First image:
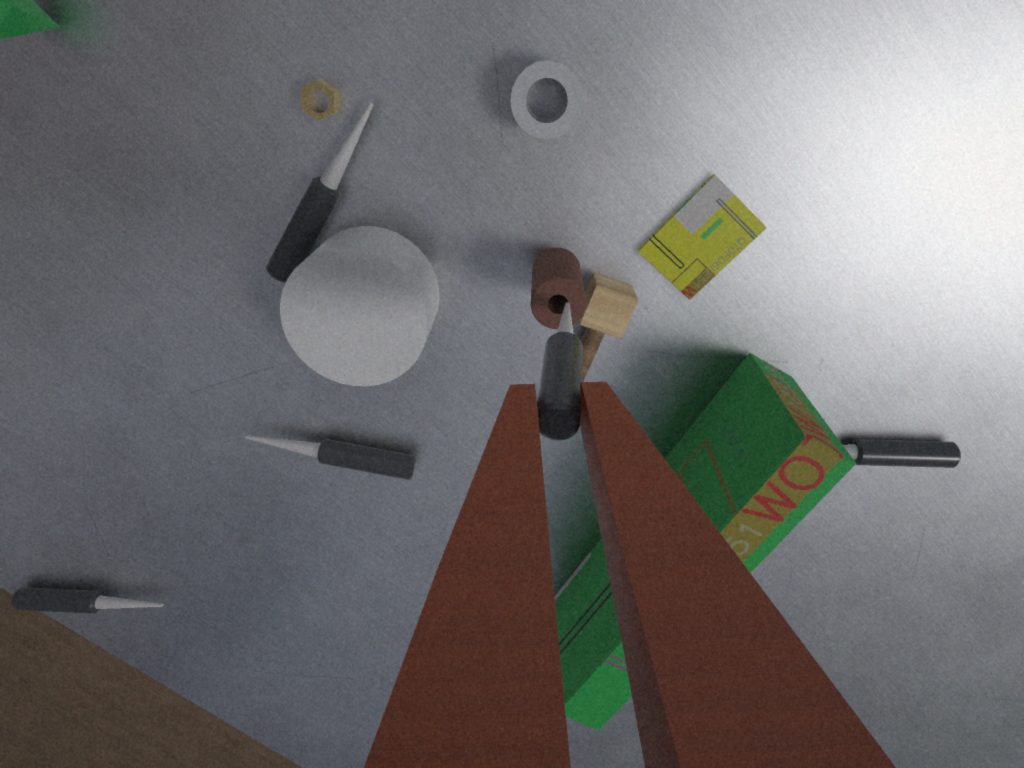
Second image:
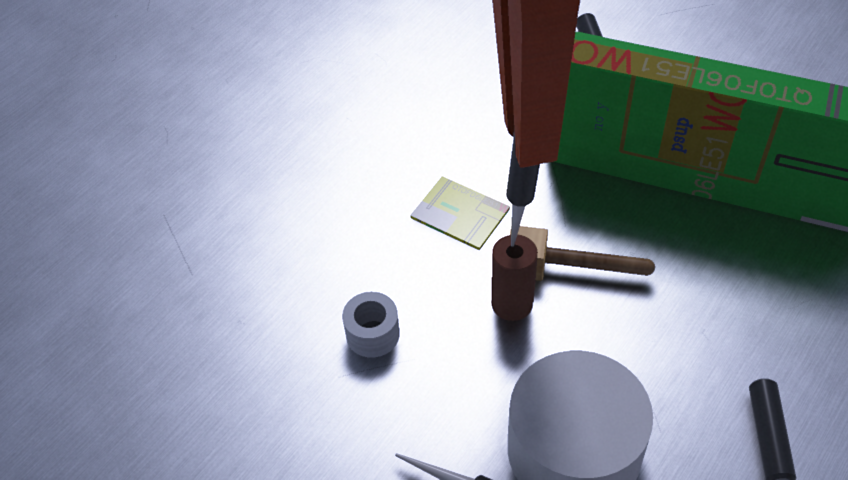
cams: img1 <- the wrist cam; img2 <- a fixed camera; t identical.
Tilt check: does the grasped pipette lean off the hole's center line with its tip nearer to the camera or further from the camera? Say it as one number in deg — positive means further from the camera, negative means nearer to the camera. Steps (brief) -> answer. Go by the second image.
If it were straight, the grasped pipette would be seen about 37° from end-on
It's seen about 35° from end-on
Its tail end leans 37 - 35 = 2° nearer to the camera, so its tip points further from the camera
Final answer: 2
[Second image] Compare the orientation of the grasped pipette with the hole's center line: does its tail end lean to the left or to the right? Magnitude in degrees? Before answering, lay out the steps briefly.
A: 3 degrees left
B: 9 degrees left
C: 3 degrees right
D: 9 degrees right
Tip at (512, 245)
30 mm back along its center line: (520, 192)
If it were straight, that would be at (515, 188)
The difference has a component of 5.5 px to the right
At about 3.14 px/mm, that's 5.5 / 3.14 = 1.8 mm
Its tail end leans asin(1.8 / 30) = 3° that way, so its tip points to the left
Final answer: C
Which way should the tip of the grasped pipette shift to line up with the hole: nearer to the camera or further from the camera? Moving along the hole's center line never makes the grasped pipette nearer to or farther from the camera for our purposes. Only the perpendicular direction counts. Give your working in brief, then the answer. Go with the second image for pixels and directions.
The second image: tip at (512, 245), hole at (514, 251)
The first image: tip at (567, 304), hole at (558, 304)
Let g be the gap along the axis, d the offset away from the second image's camera, and s the offset to the right in the second image
s ≈ -0.9 mm
In the second image it looks 2.1 mm out along the axis: 0.6 g + 0.8 d = 2.1
In the first image it looks 2.7 mm across the axis (right is positive): 0.95 d - 0.32 s = 2.7
Solving: g = 0.1 mm, d = 2.5 mm
Final answer: Nearer
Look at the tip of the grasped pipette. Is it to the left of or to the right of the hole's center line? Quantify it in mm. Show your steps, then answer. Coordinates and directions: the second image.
Tip at (512, 245), hole at (514, 251)
Gap along the axis ≈ 0.2 mm
Pushed straight in, it lands at (512, 245)
Its miss has a component of 2.5 px to the left
Scale that way ≈ 2.92 px/mm
Offset = 2.5 / 2.92 = 0.9 mm
Final answer: 0.9 mm left
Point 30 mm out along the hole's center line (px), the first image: (560, 346)
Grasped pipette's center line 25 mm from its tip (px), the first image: (564, 342)
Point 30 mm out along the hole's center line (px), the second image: (517, 194)
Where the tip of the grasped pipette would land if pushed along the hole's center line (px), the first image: (567, 303)
